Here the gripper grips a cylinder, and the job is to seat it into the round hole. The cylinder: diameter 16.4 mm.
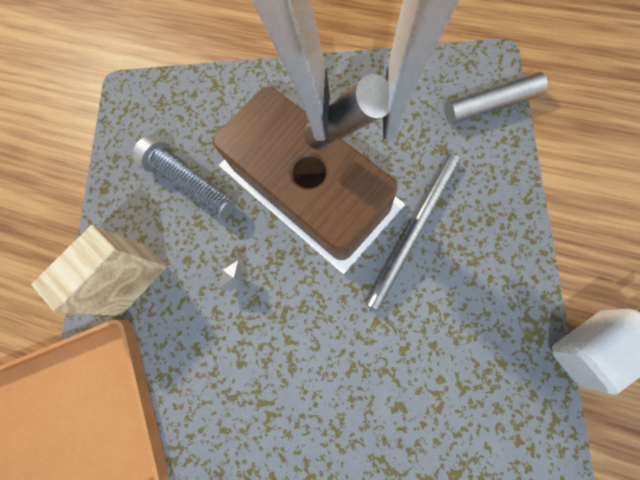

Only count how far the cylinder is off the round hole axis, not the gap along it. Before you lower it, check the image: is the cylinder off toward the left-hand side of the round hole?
No

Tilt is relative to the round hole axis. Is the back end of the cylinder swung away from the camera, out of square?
No

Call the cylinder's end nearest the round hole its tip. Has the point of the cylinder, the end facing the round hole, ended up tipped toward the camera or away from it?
Away from it

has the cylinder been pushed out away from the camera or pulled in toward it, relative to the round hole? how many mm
pushed out away from the camera, 11 mm

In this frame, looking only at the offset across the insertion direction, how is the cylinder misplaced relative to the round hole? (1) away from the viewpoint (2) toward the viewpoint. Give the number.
1

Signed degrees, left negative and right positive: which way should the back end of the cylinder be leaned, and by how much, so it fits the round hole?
-21°
